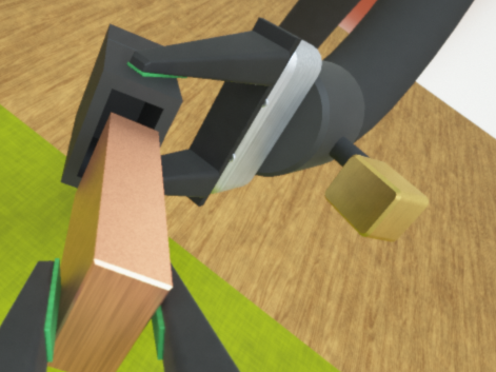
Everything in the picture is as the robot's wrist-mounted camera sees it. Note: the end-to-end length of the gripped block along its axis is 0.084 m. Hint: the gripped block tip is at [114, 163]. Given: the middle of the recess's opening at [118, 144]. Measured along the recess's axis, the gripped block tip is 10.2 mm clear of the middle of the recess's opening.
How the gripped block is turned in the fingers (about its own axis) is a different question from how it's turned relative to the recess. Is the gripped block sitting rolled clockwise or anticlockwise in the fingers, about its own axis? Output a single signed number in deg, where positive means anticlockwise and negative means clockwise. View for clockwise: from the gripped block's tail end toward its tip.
-23

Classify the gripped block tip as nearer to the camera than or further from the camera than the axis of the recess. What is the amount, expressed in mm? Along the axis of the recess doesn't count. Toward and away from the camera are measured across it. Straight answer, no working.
3.2 mm further

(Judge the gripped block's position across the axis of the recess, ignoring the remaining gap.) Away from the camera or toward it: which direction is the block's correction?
Toward the camera.

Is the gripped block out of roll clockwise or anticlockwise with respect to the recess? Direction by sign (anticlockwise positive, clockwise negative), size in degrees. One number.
-1

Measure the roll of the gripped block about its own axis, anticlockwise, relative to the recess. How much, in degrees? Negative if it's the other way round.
-1

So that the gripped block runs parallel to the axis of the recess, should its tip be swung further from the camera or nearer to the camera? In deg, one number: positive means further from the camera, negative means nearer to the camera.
0

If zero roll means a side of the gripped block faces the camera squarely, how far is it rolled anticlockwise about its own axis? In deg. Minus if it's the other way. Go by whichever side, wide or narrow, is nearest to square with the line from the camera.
-19
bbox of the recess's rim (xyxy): [76, 88, 164, 192]
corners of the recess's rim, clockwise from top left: [111, 88], [164, 108], [124, 192], [76, 176]
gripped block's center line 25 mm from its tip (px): [112, 198]
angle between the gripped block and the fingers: 8°
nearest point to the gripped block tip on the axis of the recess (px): [117, 155]
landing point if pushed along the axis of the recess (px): [115, 151]
